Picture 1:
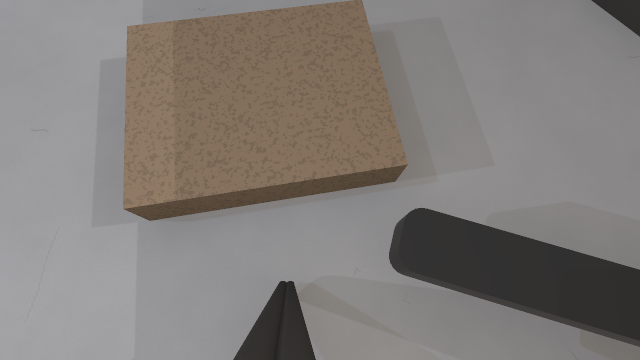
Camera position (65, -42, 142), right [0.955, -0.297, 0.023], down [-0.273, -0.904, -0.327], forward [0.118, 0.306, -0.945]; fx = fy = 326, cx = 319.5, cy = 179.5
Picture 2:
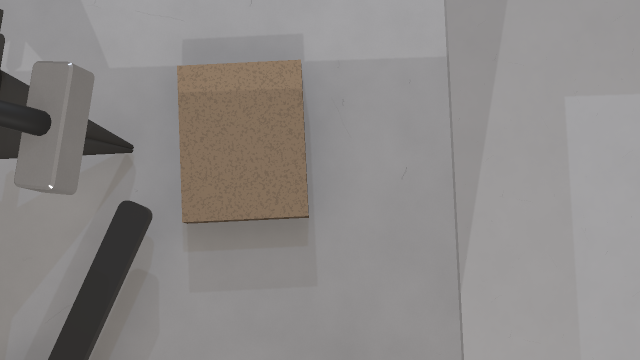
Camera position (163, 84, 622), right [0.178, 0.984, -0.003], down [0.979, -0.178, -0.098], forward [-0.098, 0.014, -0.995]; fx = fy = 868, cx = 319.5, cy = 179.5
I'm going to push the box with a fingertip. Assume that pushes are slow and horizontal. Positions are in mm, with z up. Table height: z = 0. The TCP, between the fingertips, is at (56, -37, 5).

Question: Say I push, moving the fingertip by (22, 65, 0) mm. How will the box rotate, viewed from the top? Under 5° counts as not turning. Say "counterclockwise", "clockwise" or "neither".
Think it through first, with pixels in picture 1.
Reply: The push goes from (287, 289) to (295, 134).
In picture 1, it goes mostly up.
The center of mass is at (261, 104). Projected to the push's height, it's at (263, 111).
The push's line passes right of the center of mass.
Pushing up, right of the center of mass, turns it counterclockwise.
Answer: counterclockwise
